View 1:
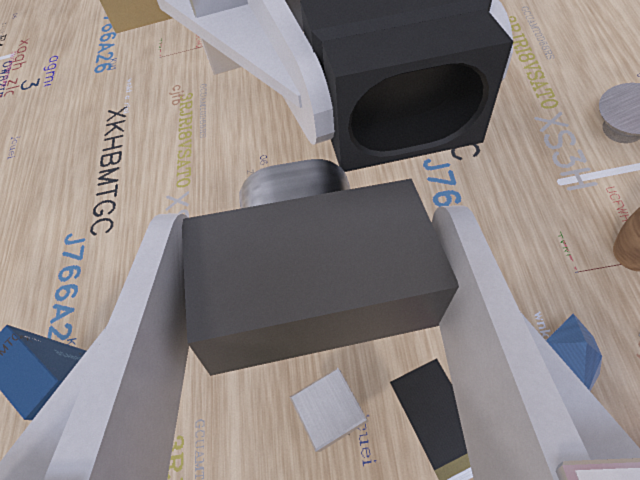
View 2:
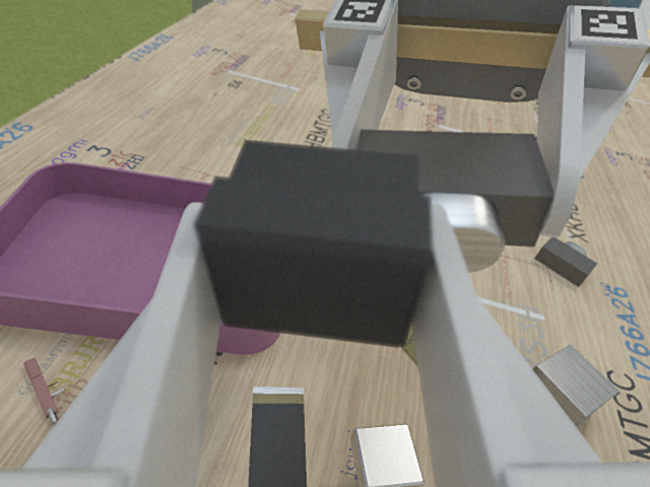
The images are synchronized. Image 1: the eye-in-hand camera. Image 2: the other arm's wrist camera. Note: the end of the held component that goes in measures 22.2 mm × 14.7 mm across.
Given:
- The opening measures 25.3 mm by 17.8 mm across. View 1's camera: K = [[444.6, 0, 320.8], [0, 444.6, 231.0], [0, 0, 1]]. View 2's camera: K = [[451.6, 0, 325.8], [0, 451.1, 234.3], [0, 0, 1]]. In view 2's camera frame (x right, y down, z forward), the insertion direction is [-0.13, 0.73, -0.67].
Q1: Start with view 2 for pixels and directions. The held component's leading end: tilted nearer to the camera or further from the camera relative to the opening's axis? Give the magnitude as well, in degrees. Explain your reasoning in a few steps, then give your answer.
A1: Leading end at (449, 250)
30 mm back along its center line: (441, 162)
If it were straight, that would be at (442, 161)
The difference has a component of 1.2 px further from the camera
At about 3.19 px/mm, that's 1.2 / 3.19 = 0.4 mm
Its back end leans asin(0.4 / 30) = 1° that way, so its leading end points nearer to the camera
So: 1 deg nearer
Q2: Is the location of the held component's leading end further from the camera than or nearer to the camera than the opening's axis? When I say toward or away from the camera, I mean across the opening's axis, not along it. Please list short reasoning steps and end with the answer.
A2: View 2: leading end at (449, 250), opening at (329, 196)
View 1: leading end at (293, 186), opening at (418, 114)
Let g be the gap along the axis, d the offset away from view 2's camera, and s the offset to the right in view 2
s ≈ 24.2 mm
In view 2 it looks -6.5 mm out along the axis: 0.68 g - 0.72 d + 0.15 s = -6.5
In view 1 it looks 0.2 mm out along the axis: 0.72 g + 0.6 d - 0.35 s = 0.2
Solving: g = 0.2 mm, d = 14.2 mm
So: further
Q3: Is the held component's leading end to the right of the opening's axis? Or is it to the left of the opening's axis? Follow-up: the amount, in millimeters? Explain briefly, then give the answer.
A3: Leading end at (449, 250), opening at (329, 196)
Gap along the axis ≈ 0.2 mm
Pushed straight in, it lands at (449, 251)
Its miss has a component of 122.3 px to the right
Scale that way ≈ 5.06 px/mm
Offset = 122.3 / 5.06 = 24.2 mm
So: 24.2 mm right
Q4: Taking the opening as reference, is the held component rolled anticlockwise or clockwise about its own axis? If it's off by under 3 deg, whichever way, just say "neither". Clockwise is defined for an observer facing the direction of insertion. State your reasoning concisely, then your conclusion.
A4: Across its leading end, its midline runs from (398, 247) to (501, 253)
Matched to the opening, that would run from (399, 245) to (500, 255)
So it's rolled about 4° clockwise
So: clockwise
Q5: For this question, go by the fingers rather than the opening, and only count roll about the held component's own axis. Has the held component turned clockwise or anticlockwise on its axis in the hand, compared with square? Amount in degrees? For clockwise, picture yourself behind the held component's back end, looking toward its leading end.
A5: 0 deg
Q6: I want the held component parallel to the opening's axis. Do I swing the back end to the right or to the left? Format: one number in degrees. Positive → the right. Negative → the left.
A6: 0
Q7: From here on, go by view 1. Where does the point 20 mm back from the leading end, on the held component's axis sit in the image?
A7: (313, 269)
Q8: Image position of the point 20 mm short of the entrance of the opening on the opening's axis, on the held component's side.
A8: (460, 194)
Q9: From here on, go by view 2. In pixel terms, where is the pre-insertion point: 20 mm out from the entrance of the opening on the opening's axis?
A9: (340, 135)
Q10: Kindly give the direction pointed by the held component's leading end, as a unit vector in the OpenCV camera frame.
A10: [-0.12, 0.72, -0.68]
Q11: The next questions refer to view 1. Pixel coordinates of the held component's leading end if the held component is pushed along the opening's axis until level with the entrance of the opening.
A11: (292, 185)
